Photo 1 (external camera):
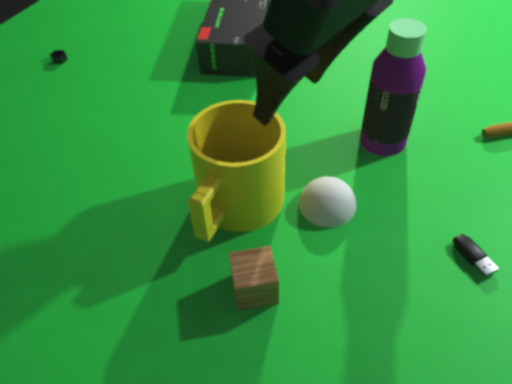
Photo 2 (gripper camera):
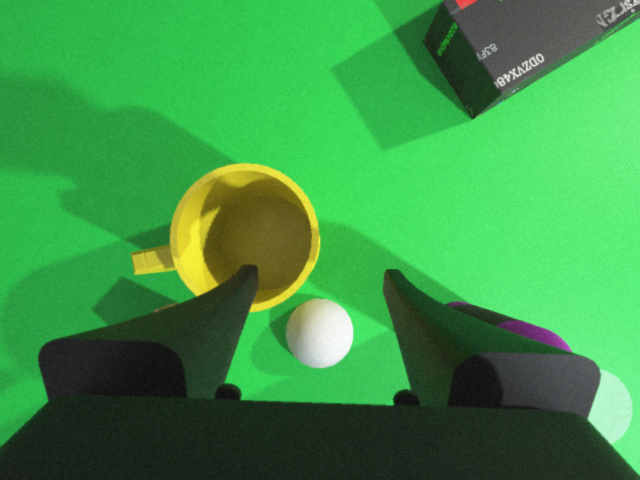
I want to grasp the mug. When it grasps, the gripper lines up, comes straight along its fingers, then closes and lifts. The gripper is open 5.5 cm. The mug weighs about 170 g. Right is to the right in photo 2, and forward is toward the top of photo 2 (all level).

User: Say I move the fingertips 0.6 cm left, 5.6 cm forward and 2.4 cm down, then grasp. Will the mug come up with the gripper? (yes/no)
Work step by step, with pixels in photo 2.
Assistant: Open fingertips: (256, 166) and (362, 169)
Their height above the table: 6.8 cm
Way in: a finger hits the mug at (252, 171).
Answer: no

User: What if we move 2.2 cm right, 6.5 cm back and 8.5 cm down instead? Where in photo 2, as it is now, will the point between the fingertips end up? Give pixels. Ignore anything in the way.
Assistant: (353, 364)

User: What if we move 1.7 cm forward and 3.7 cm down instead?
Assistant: (320, 243)

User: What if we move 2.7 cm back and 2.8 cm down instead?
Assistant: (320, 326)

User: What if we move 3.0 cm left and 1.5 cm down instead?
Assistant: (258, 276)
